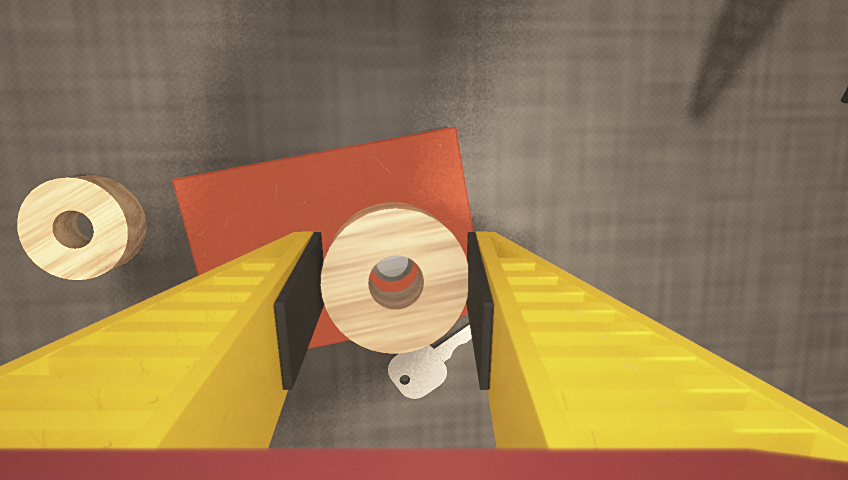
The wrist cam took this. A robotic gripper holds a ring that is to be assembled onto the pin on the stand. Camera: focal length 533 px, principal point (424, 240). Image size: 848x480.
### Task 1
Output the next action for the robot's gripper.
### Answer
It's lined up and straight, so slide it straight on.
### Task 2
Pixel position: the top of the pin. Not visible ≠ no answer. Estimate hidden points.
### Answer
(392, 261)
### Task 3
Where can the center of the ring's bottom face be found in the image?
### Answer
(393, 268)
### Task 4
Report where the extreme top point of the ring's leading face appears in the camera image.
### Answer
(392, 202)
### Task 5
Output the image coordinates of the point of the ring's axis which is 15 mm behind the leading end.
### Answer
(396, 282)
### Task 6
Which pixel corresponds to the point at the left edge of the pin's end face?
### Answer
(376, 261)
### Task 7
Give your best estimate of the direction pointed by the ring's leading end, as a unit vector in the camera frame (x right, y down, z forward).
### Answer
[-0.10, -0.17, 0.98]
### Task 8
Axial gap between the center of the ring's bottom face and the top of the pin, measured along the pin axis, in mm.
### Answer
Can't tell exactly from nearly end-on: about 0 to 12 mm. A side view would help.
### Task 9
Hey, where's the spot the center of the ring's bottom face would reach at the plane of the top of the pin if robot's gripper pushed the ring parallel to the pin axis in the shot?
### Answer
(391, 262)
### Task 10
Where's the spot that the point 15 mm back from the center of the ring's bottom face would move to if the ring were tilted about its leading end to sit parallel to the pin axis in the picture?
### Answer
(396, 282)
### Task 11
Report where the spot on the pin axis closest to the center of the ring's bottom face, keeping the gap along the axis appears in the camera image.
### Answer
(393, 267)
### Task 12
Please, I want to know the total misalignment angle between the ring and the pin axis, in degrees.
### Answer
0°
